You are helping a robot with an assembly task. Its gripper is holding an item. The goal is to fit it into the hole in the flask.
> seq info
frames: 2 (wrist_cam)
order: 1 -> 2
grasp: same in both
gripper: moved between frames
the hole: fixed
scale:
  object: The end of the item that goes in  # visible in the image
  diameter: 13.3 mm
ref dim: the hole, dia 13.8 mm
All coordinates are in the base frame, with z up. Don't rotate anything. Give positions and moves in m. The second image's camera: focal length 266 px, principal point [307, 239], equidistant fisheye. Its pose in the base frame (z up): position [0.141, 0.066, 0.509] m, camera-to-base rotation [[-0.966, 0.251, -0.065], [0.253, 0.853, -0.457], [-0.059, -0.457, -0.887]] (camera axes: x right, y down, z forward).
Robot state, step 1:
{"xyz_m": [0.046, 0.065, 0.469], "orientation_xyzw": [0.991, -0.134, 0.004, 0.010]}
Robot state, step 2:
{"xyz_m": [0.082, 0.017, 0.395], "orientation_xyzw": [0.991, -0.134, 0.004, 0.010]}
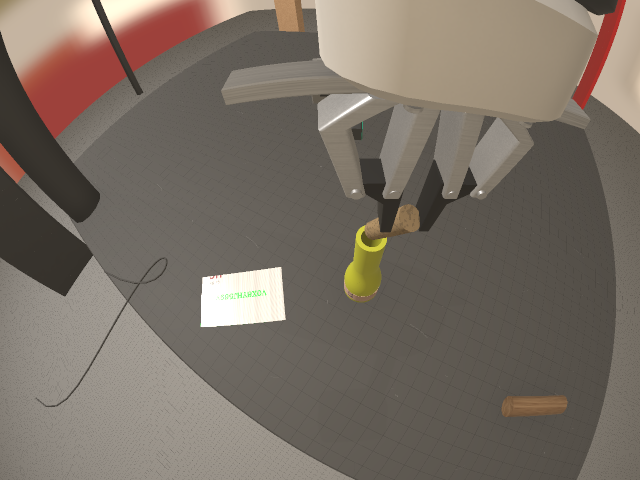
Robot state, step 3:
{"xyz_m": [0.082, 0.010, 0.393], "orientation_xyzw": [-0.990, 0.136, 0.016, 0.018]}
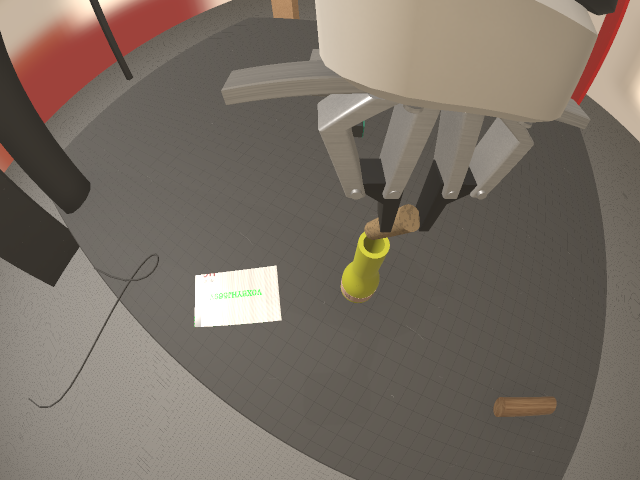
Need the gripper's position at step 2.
[0.082, 0.017, 0.395]
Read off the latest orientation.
[-0.990, 0.136, 0.016, 0.018]
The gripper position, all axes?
[0.082, 0.010, 0.393]
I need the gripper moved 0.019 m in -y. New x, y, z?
[0.082, -0.009, 0.393]
